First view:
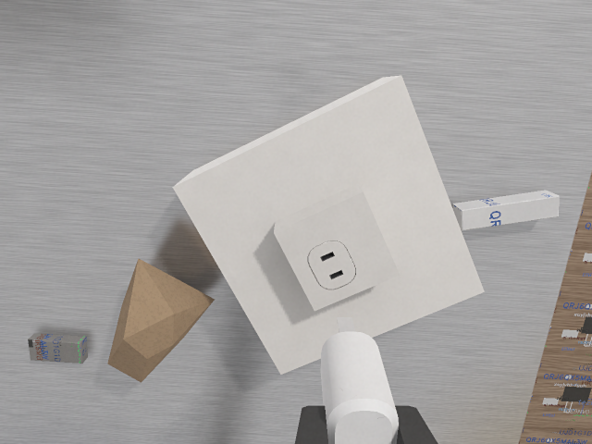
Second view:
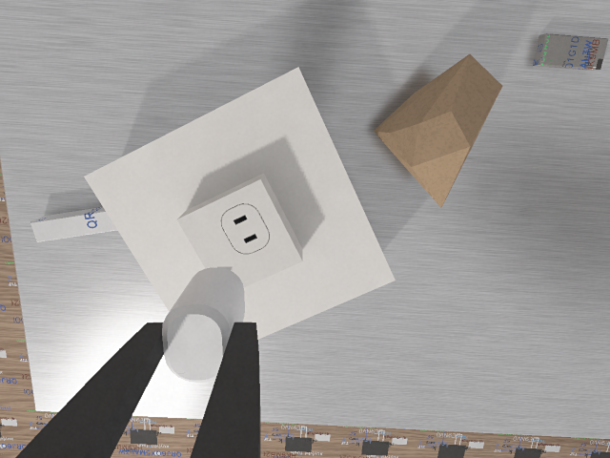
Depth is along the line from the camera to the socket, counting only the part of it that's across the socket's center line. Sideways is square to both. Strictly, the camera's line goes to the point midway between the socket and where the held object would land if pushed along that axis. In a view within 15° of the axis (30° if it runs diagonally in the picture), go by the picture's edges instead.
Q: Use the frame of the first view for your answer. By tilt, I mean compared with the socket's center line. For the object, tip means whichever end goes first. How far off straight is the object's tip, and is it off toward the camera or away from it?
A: 2.4°, toward the camera
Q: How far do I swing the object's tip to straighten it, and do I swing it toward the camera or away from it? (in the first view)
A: 2.4°, away from the camera
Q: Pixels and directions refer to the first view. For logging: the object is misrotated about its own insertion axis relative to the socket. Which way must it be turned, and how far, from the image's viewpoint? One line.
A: counterclockwise 25.6 degrees
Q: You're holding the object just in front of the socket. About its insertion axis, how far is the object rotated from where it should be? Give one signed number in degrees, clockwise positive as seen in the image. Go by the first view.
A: +25.6°
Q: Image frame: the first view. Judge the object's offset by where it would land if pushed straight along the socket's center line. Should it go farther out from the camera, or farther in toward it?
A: Farther out from the camera, 2 mm.
